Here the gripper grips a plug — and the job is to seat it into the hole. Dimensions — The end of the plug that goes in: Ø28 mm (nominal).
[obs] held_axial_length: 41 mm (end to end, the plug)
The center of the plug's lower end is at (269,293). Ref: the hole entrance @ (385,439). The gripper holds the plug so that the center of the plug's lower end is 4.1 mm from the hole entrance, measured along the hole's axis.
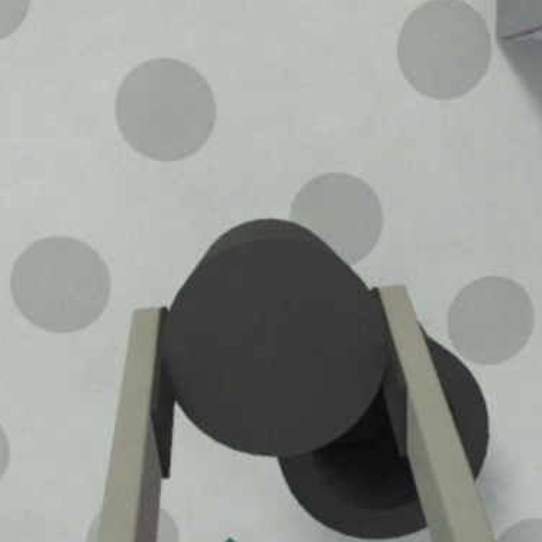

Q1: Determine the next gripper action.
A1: Tilt the plug's rear end 5° right, pivoting on its leading end. Shift the plug 22.2 mm right and 28.8 mm down in the image. Then guide it straight in.
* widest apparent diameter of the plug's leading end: 150 px
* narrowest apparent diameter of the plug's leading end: 147 px
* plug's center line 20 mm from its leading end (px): (271,317)
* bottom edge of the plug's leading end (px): (269,366)
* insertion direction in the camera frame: [-0.14, -0.21, 0.97]
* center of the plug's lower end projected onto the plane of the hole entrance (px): (266,290)
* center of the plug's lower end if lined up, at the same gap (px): (390,445)
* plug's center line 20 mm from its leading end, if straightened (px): (283,314)
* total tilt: 6°
